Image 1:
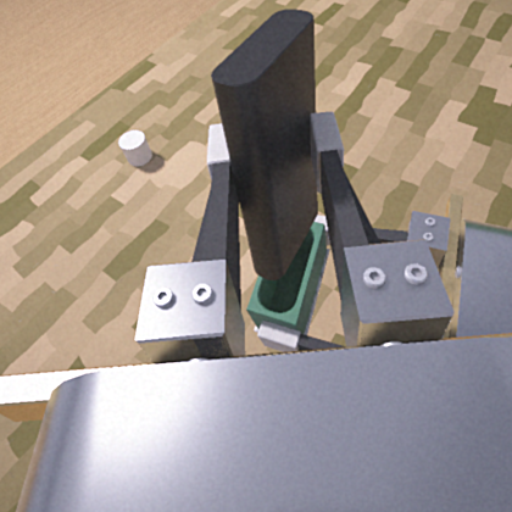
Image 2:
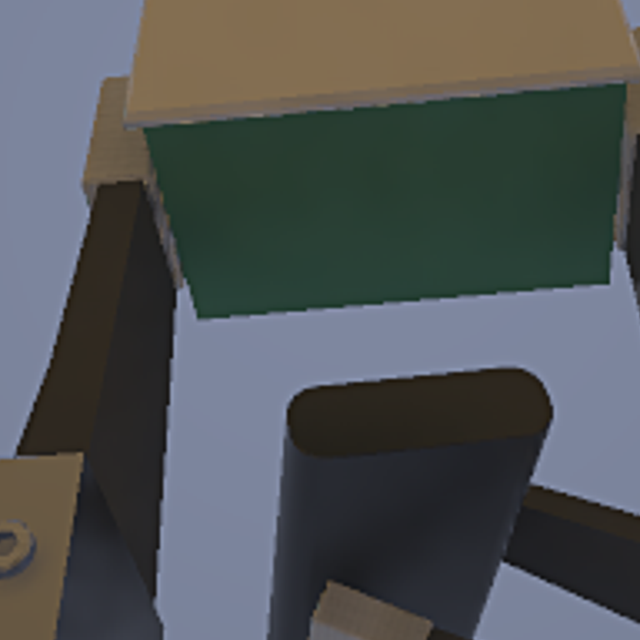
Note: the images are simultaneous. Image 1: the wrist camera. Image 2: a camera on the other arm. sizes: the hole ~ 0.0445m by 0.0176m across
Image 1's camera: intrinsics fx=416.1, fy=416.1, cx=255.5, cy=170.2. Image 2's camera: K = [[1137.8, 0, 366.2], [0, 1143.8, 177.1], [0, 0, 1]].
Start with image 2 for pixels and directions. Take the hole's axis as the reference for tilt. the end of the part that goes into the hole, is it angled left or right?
right
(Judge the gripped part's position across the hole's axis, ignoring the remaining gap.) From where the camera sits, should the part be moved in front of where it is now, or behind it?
behind
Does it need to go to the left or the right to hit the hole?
left
